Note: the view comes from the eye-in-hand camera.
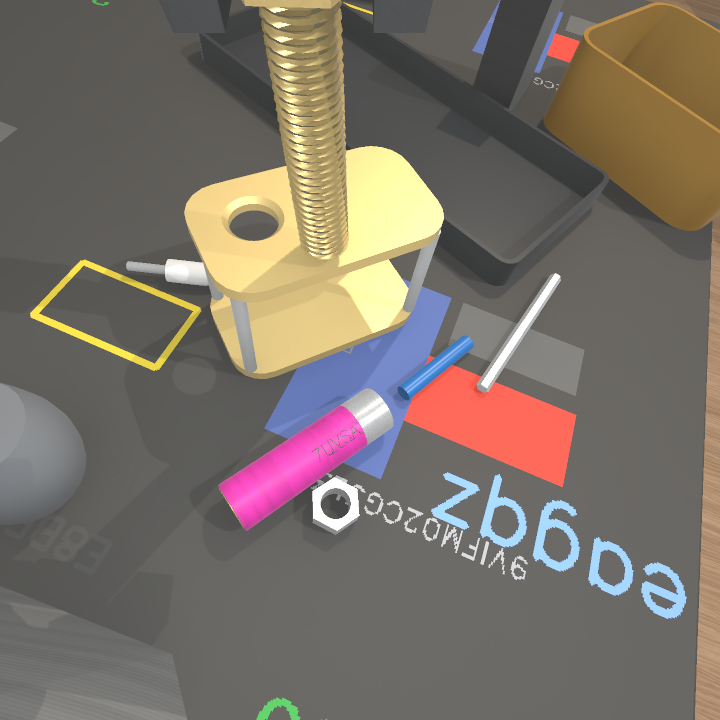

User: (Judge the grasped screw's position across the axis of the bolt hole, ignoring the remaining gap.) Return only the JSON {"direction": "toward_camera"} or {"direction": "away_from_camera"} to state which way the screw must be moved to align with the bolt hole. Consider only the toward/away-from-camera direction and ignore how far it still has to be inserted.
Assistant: {"direction": "away_from_camera"}
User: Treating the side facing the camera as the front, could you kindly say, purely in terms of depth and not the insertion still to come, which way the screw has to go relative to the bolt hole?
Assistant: Toward the back
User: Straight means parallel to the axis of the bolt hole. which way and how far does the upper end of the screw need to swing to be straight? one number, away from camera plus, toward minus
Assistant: +3.7°
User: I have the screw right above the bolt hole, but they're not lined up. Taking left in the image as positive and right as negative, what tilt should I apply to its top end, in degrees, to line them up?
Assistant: -6.6°
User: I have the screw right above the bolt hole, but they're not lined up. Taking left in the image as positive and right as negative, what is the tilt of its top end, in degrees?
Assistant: 6.6°
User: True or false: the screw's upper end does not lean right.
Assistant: true
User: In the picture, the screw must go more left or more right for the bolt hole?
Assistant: More left
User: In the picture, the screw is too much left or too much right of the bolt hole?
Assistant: Too much right
